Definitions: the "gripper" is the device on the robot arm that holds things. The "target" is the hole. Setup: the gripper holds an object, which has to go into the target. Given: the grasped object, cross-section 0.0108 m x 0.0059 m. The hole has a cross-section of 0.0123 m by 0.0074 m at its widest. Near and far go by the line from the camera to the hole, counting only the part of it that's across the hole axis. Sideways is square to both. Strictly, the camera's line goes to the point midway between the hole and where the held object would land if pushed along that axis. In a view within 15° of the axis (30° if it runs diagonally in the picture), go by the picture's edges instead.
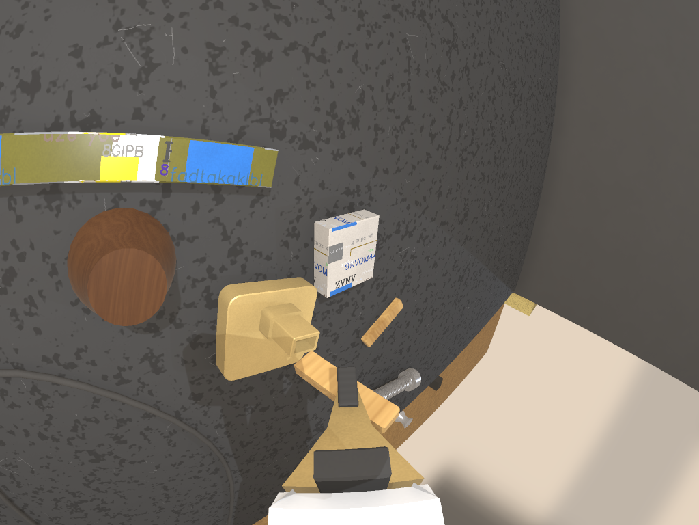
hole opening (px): [305, 344]
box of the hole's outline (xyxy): [293, 335, 316, 353]
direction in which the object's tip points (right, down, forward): [-0.77, -0.34, 0.54]
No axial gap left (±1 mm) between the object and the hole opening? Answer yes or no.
no
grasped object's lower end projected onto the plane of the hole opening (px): [289, 348]
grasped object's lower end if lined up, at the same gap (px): [318, 356]
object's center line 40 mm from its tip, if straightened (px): [367, 419]
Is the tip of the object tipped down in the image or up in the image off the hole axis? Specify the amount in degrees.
down, 7°
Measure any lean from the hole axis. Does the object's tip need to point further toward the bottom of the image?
No
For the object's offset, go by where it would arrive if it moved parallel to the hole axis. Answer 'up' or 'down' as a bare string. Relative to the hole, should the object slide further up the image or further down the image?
up
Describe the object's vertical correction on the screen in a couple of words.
Move it up
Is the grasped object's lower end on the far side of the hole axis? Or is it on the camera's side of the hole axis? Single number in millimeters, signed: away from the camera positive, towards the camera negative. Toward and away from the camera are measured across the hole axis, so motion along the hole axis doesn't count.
-6.9
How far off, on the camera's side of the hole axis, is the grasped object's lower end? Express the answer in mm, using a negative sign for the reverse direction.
6.9
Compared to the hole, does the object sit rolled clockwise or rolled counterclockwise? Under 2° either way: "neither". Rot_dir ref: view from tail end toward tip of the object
counterclockwise
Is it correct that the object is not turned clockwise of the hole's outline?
Yes
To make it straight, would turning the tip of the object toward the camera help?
No
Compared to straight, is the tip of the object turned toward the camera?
Yes
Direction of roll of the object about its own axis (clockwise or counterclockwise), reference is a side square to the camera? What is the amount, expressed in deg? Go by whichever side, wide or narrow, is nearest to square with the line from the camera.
clockwise, 24°
